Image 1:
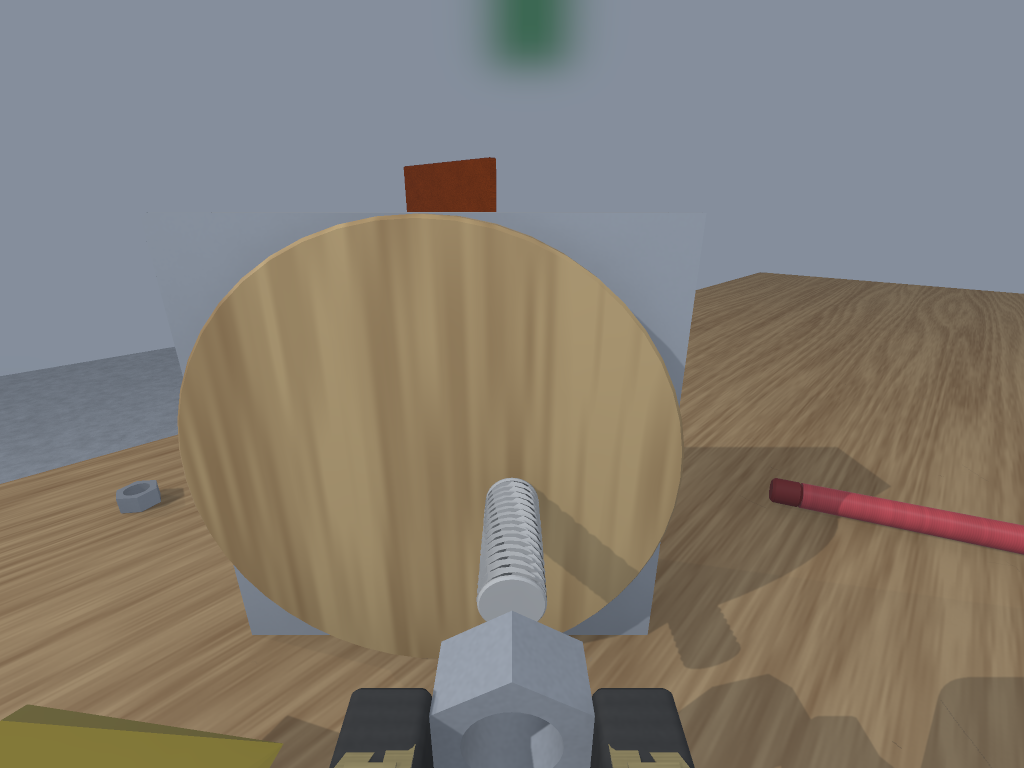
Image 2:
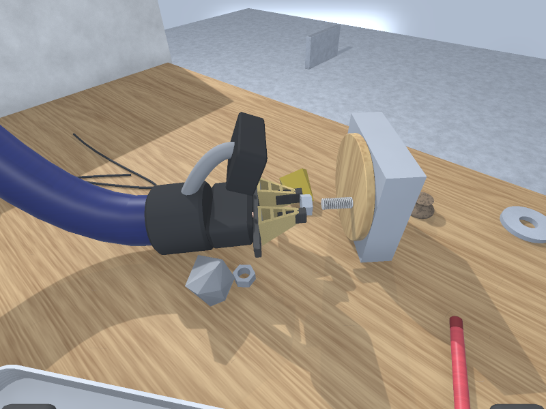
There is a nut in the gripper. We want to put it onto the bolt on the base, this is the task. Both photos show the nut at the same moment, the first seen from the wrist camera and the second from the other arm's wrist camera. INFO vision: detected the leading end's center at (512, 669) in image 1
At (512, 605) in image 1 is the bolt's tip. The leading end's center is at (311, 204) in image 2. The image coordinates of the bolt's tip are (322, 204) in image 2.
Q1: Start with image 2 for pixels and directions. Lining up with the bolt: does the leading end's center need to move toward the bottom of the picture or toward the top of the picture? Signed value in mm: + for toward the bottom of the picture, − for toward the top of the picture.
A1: 0.1
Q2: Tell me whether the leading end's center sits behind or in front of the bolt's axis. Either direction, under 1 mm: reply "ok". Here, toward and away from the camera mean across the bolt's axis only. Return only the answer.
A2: ok
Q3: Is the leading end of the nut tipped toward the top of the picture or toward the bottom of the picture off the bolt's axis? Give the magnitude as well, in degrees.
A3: 0 degrees
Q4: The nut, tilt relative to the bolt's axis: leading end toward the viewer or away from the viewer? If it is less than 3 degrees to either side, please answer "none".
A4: none
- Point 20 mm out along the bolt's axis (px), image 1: (512, 735)
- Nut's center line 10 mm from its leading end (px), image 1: (511, 746)
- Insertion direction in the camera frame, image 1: [0.00, -0.35, 0.94]
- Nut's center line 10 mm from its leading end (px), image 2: (301, 205)
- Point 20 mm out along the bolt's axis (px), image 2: (302, 205)
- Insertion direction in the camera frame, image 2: [1.00, -0.05, 0.03]
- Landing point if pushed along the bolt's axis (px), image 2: (322, 204)
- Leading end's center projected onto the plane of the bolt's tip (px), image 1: (512, 604)
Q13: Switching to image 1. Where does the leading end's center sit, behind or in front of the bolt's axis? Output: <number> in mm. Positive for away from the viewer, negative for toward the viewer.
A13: -0.2
